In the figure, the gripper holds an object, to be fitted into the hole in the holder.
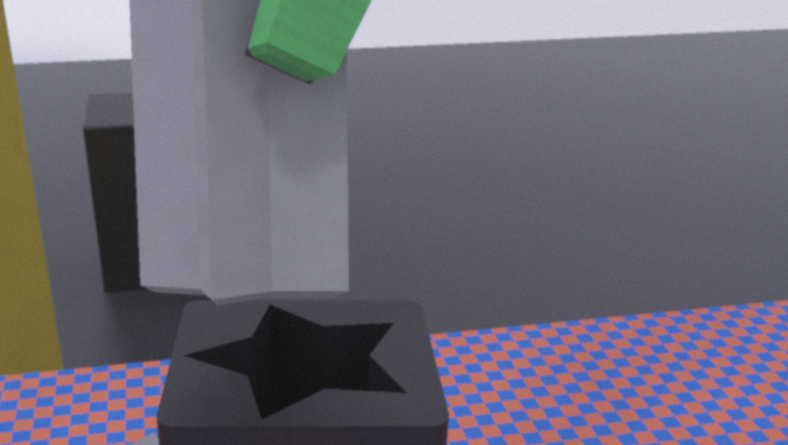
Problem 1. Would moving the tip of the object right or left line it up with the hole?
right
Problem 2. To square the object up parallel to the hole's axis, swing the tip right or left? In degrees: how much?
left, 0.4 degrees
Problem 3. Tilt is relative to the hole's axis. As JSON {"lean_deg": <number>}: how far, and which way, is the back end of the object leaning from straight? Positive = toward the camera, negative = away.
{"lean_deg": -17.8}
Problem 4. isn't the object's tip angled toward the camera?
yes
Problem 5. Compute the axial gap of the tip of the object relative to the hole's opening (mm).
13 mm
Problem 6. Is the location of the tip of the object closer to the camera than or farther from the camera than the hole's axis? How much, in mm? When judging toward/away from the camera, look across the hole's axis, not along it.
0 mm
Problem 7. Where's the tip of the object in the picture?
(253, 290)
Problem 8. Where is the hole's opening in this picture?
(303, 355)
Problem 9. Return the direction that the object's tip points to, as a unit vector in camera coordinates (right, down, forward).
[0.01, 0.99, 0.14]
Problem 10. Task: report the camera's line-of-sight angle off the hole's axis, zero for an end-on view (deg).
60.2 degrees
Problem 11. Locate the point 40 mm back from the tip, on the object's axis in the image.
(248, 54)
